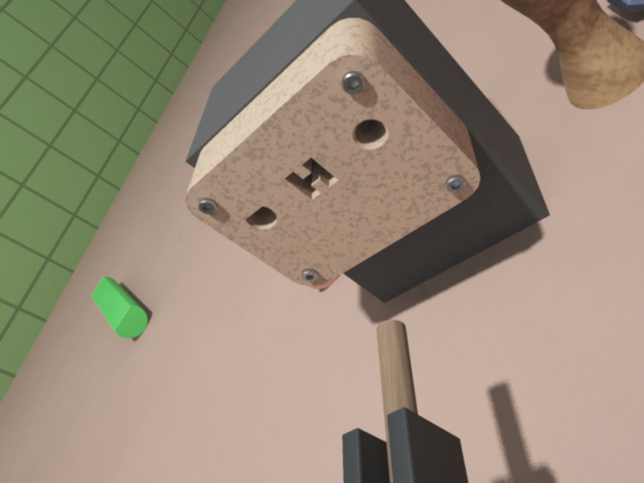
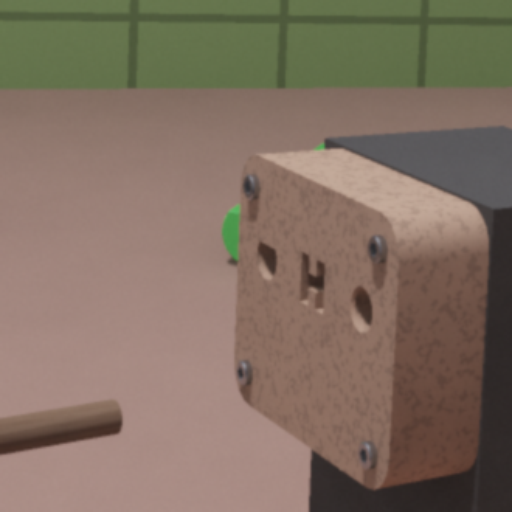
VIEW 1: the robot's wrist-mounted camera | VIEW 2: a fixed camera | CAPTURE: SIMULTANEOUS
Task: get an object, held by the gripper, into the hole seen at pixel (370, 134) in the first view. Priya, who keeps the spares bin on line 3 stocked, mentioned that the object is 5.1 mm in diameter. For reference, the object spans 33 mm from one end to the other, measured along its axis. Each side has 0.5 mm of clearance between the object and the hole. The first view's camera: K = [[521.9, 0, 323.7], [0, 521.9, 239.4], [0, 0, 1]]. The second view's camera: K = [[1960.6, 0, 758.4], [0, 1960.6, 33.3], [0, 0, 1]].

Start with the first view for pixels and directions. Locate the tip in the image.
[391, 328]
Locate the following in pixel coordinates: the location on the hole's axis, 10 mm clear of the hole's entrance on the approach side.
[371, 165]
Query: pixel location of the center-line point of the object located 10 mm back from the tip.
[397, 380]
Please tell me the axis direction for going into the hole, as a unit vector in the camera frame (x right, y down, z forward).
[0.04, -0.71, 0.70]
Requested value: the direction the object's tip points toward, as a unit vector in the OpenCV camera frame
[0.00, -0.69, 0.72]
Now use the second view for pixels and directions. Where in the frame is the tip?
[115, 416]
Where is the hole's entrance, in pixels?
[361, 309]
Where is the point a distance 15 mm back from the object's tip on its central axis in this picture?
[11, 434]
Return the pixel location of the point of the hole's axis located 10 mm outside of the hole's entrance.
[300, 317]
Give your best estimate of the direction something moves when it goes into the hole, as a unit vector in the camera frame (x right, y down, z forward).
[0.78, -0.03, 0.63]
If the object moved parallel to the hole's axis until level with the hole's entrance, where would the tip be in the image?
[330, 383]
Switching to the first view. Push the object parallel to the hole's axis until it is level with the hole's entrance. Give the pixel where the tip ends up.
[382, 198]
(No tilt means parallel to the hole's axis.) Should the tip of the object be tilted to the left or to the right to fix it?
The tip should be tilted to the right.
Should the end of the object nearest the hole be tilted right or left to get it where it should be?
right
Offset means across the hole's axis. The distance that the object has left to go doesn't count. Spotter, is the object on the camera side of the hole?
No
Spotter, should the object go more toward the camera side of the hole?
Yes
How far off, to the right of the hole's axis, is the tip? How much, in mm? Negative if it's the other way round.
1.7
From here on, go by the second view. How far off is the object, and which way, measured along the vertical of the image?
10.5 mm toward the bottom
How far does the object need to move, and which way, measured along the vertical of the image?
10.5 mm toward the top
